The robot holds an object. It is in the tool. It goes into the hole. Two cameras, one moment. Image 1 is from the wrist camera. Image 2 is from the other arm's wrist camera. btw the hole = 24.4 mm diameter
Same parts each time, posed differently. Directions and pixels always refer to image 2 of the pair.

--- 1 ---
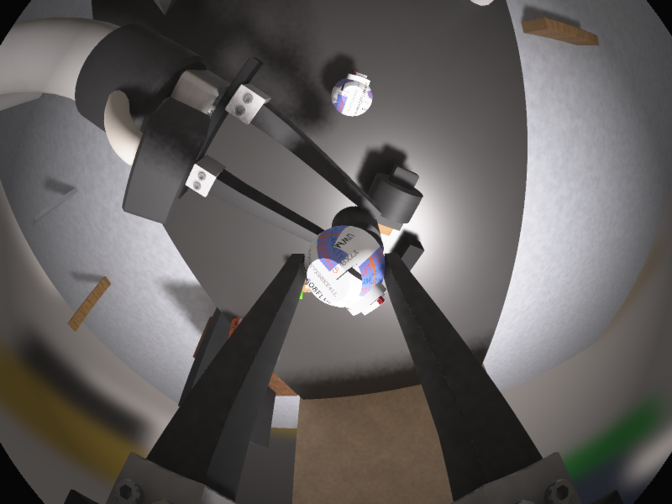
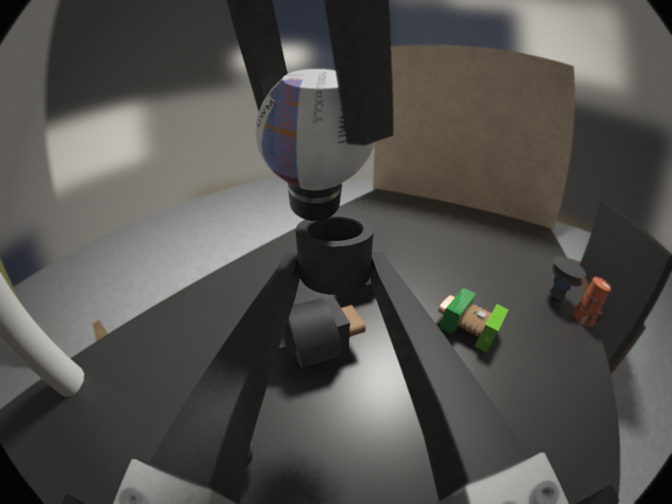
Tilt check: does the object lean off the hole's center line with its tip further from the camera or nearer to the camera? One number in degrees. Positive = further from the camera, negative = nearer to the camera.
+28
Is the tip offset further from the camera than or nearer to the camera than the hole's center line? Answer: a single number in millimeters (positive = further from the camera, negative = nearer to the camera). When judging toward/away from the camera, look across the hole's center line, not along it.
+1
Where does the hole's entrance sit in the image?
(334, 227)
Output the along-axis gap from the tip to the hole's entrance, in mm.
11 mm

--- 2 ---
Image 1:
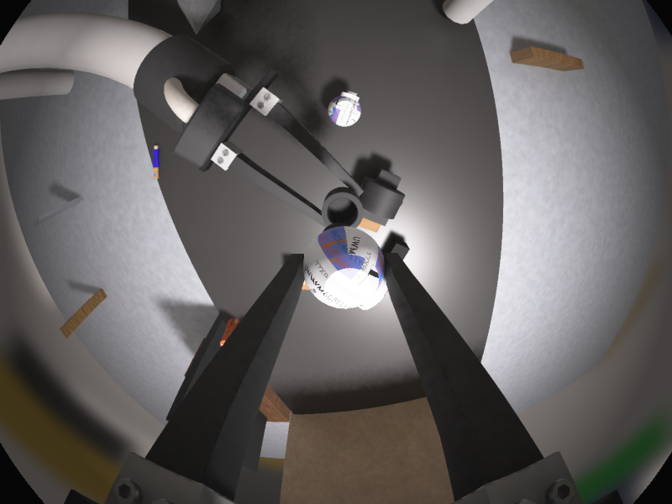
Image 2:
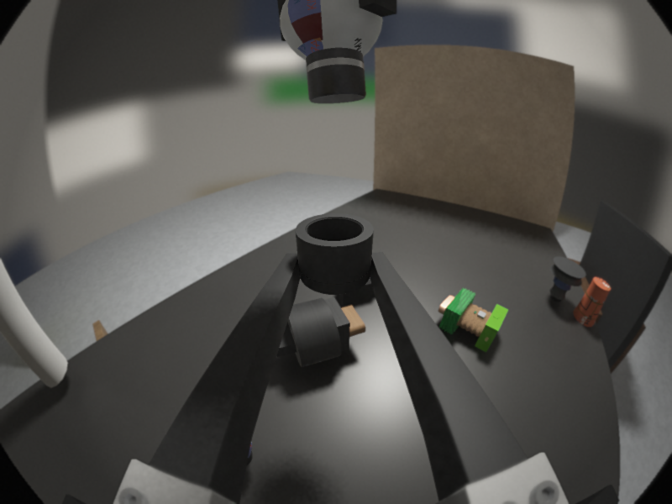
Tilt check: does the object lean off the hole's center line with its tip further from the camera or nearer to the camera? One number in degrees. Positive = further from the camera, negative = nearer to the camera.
-4
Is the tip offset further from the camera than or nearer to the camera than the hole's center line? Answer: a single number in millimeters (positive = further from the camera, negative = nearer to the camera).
-2
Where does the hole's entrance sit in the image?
(334, 227)
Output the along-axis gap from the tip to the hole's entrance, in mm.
54 mm

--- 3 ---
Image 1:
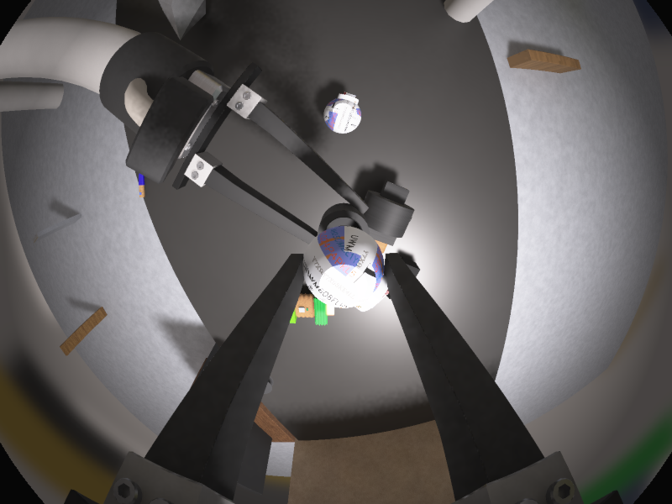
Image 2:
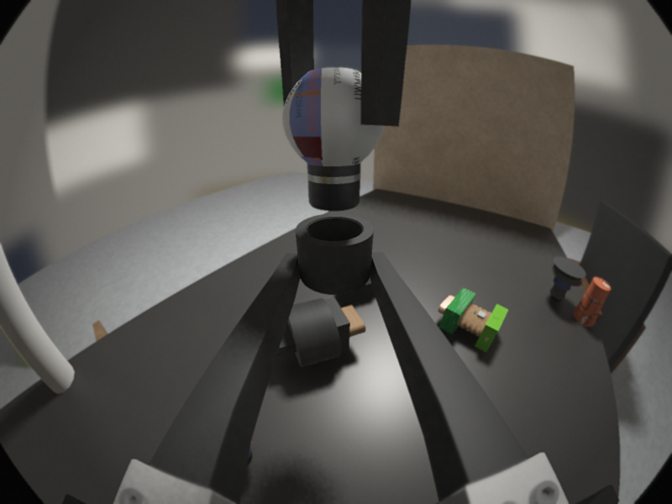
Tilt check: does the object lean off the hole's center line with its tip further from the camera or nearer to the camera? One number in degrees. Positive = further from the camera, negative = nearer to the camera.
0
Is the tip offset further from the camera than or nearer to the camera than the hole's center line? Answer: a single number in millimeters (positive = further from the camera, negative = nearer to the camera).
0
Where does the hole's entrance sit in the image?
(334, 227)
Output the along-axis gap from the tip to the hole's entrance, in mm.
11 mm

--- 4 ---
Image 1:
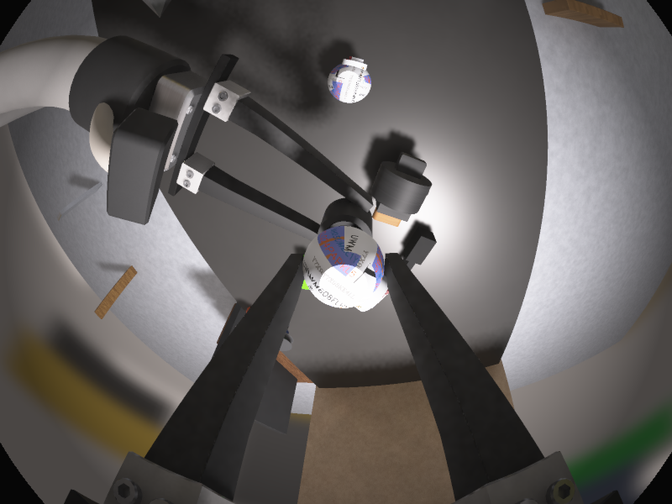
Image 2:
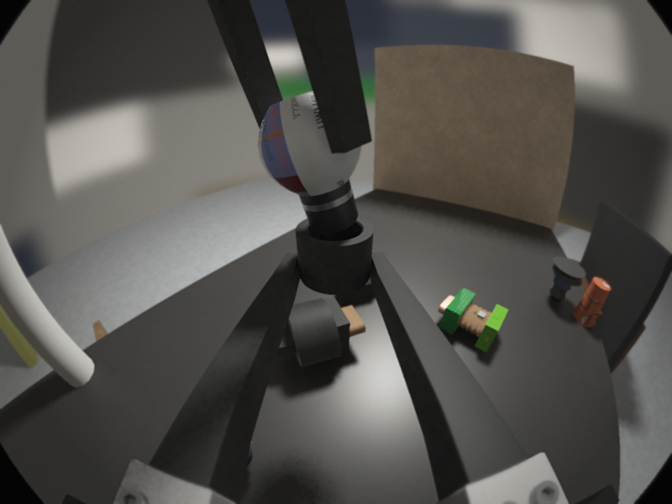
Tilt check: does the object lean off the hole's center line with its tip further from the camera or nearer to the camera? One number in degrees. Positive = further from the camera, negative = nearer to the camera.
+5
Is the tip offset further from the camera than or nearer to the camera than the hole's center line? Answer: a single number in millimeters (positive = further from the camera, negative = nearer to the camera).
0
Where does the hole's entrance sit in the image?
(334, 227)
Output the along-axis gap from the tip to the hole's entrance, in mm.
3 mm
